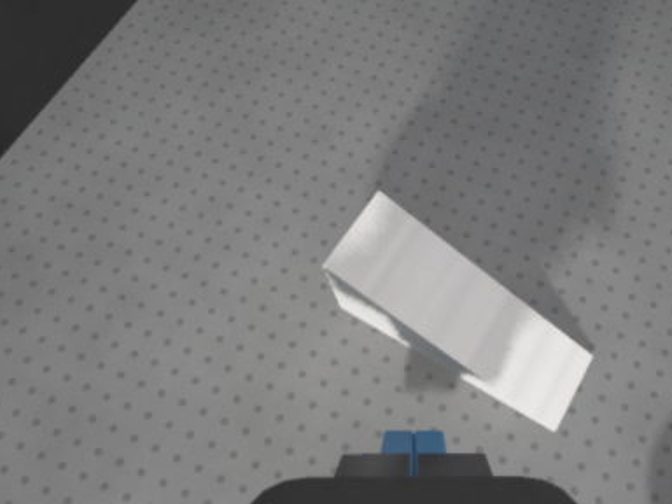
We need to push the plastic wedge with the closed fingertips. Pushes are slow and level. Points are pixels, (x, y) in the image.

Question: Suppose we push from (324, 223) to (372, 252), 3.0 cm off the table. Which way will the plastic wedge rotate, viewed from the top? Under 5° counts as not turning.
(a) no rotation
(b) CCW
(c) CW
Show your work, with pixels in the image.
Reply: In the image, it goes mostly right.
The center of mass is at (435, 303). Projected to the push's height, it's at (437, 289).
The push's line passes through the center of mass.
Pushing right, through the center of mass, slides it with almost no turn.
Answer: a
